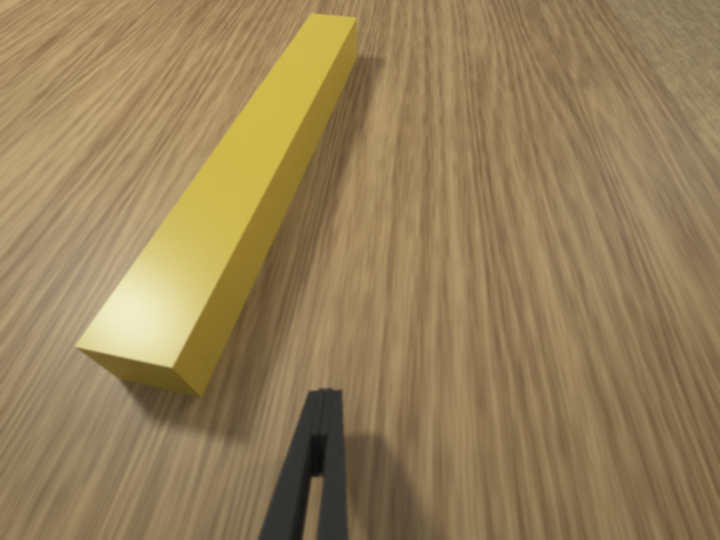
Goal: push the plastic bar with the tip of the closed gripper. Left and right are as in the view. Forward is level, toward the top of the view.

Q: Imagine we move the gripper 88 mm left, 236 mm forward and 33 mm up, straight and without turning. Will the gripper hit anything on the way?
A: Yes
